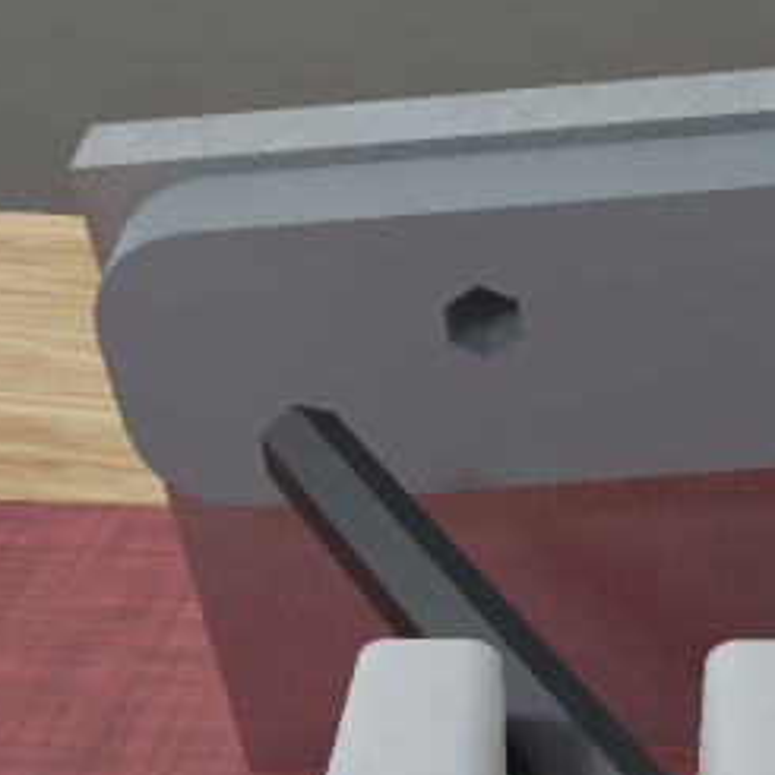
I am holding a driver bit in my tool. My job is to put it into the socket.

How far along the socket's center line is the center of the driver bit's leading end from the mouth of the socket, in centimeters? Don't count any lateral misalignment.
2.19 cm

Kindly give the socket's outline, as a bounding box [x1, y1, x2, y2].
[444, 287, 522, 356]

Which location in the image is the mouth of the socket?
[483, 322]

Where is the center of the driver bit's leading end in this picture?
[298, 440]

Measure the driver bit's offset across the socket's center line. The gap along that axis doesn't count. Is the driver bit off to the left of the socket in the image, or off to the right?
It's off to the left.

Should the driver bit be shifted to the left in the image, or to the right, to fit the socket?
It should be shifted to the right.

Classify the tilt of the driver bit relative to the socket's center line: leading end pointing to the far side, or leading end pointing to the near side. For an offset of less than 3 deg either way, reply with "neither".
Far side

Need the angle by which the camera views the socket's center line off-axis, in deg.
32

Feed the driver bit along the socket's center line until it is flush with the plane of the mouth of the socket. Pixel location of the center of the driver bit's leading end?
[326, 318]

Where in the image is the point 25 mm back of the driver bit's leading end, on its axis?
[407, 568]

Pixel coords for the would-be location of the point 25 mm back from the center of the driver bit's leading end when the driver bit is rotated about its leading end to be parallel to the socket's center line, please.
[258, 617]
